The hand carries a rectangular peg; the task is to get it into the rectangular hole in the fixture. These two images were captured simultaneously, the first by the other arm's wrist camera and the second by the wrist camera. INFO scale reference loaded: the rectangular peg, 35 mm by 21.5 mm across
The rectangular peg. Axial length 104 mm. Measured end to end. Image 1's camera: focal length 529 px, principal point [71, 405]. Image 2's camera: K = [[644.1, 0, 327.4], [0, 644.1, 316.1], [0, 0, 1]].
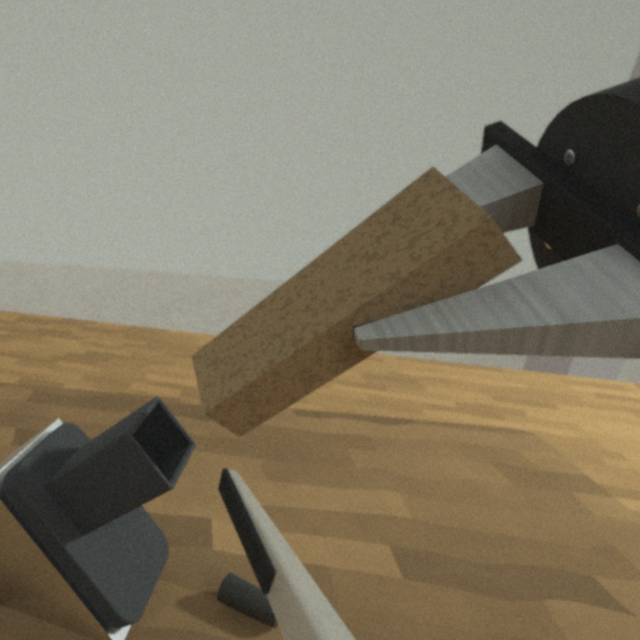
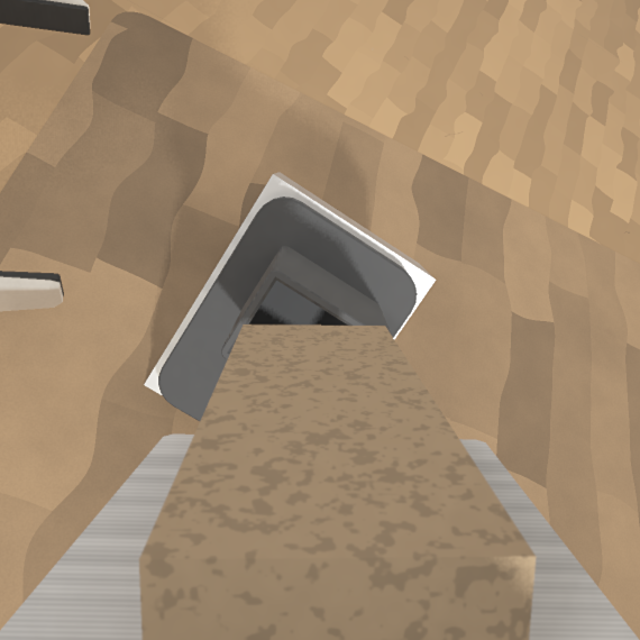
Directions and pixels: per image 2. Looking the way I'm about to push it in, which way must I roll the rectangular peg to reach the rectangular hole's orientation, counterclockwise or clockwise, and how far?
Clockwise, 32°.
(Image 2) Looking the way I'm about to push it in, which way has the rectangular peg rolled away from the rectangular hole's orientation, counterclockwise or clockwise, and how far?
Counterclockwise, 32°.
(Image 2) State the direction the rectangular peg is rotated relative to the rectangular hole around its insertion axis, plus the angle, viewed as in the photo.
counterclockwise, 32°
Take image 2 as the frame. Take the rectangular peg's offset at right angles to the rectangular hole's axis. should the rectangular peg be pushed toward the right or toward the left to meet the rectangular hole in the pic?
toward the left
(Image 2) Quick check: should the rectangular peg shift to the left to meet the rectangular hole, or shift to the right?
It should shift to the left.
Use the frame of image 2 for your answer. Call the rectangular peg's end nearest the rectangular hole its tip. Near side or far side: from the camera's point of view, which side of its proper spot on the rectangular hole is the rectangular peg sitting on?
Near side
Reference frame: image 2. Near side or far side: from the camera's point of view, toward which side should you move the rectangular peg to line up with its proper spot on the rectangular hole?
Far side
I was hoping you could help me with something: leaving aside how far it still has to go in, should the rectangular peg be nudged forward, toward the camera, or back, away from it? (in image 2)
back
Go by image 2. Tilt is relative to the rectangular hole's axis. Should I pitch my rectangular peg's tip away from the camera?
No.
